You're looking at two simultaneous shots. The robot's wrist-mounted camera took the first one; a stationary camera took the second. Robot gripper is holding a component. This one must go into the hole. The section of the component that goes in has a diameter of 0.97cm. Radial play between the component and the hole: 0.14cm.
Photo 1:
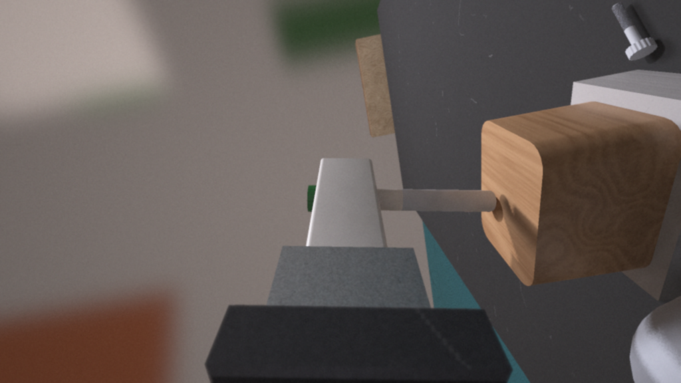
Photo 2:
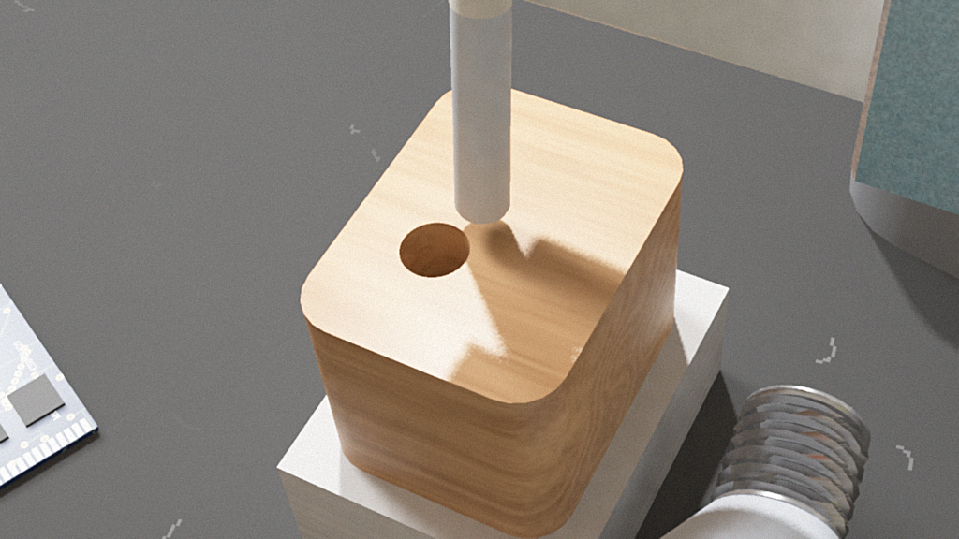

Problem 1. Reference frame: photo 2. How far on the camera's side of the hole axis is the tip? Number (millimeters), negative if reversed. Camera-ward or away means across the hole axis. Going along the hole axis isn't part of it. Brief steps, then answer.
Photo 2: tip at [482, 208], hole at [434, 249]
Photo 1: tip at [491, 201], hole at [496, 209]
Let g be the gap along the axis, d the offset away from photo 2's camera, and s the offset to the right in photo 2
s ≈ 9.2 mm
In photo 2 it looks 5.9 mm out along the axis: 0.64 g + 0.77 d - 0.02 s = 5.9
In photo 1 it looks 1.3 mm out along the axis: 0.93 g + 0.01 d - 0.37 s = 1.3
Solving: g = 5.0 mm, d = 3.7 mm
Answer: -3.7
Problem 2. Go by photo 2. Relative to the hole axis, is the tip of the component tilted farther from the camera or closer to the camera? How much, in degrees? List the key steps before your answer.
If it were straight, the component would be seen about 41° from end-on
It's seen about 52° from end-on
Its tail end leans 52 - 41 = 11° farther from the camera, so its tip points closer to the camera
Answer: 11 deg closer
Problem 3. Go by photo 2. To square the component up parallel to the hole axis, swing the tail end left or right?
left
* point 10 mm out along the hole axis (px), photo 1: [475, 212]
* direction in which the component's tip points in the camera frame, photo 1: [1.00, 0.01, -0.01]
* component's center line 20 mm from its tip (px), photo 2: [481, 113]
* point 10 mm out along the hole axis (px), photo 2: [428, 212]
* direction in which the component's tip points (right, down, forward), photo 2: [0.01, 0.76, 0.65]
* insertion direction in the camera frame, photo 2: [0.07, 0.62, 0.78]
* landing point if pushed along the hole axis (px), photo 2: [484, 226]
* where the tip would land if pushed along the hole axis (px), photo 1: [502, 199]
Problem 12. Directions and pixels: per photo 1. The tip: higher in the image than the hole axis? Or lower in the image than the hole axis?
higher
